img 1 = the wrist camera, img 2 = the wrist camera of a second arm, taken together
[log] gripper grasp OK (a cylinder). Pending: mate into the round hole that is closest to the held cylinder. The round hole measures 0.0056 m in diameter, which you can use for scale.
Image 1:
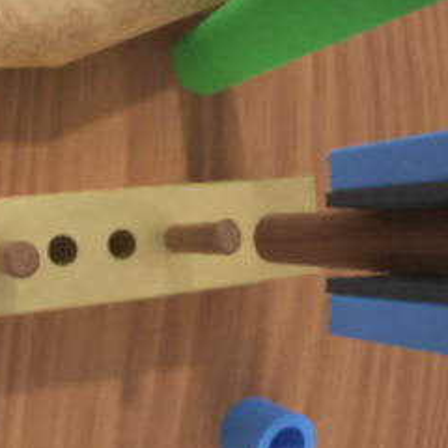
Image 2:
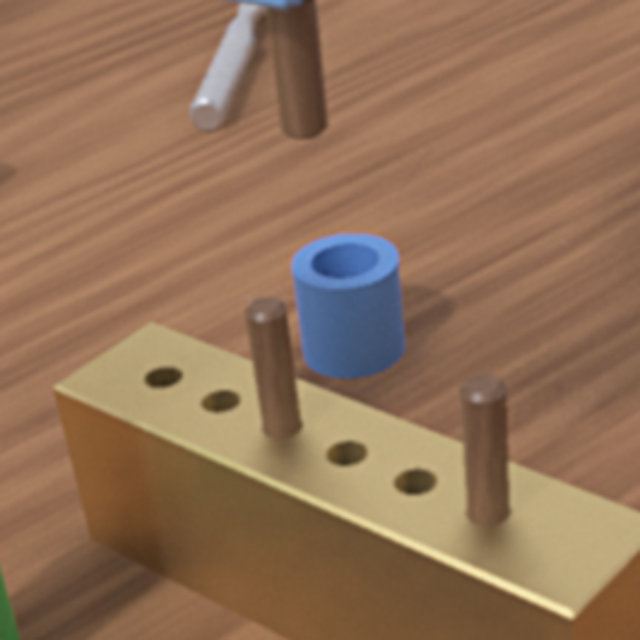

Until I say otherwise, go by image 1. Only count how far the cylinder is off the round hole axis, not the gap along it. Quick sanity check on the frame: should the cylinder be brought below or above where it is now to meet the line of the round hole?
Below
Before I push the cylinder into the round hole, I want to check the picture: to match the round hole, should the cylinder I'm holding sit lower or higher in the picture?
lower
